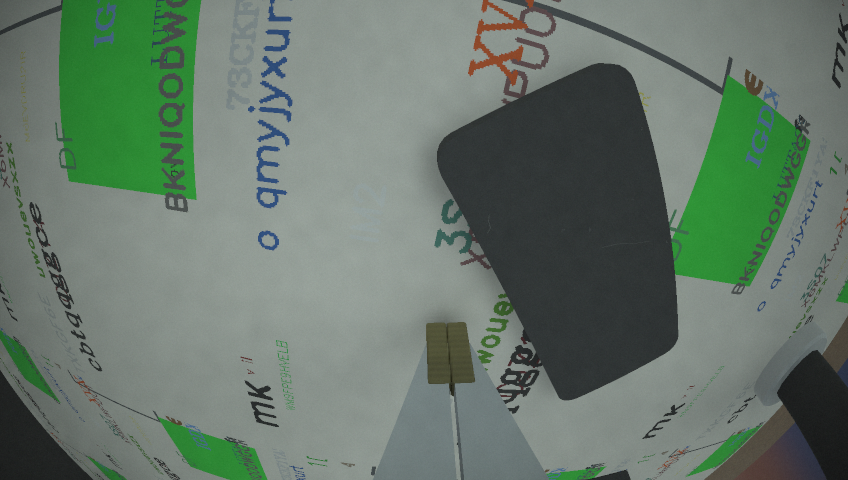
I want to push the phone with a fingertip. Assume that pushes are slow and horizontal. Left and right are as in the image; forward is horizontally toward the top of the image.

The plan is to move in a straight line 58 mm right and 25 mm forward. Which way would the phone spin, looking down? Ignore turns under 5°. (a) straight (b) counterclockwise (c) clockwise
a

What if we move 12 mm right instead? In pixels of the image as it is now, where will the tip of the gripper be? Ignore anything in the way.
[475, 329]

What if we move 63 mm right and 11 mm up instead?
[594, 339]

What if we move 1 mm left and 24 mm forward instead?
[444, 281]
